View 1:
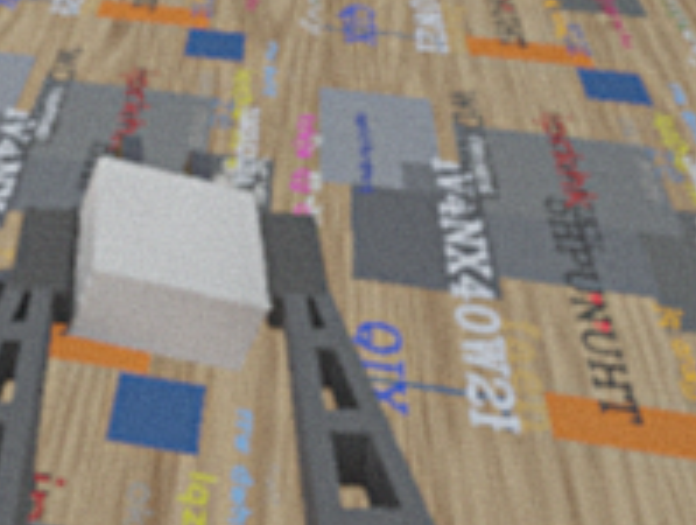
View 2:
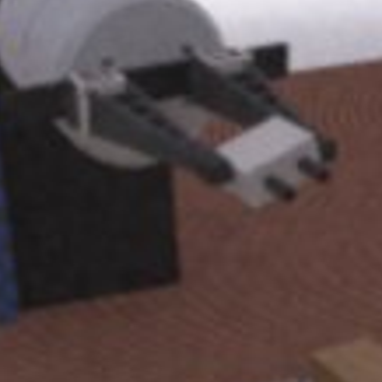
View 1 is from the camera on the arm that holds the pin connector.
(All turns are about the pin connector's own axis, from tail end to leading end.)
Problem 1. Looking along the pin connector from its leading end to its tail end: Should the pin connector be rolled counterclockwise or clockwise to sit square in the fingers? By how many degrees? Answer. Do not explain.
Clockwise, 17°

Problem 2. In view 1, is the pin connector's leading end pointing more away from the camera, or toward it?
Away

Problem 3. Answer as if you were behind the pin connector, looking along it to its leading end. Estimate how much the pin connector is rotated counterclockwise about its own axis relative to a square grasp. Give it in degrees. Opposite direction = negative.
-17

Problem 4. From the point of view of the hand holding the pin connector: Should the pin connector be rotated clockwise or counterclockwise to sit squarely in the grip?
Counterclockwise
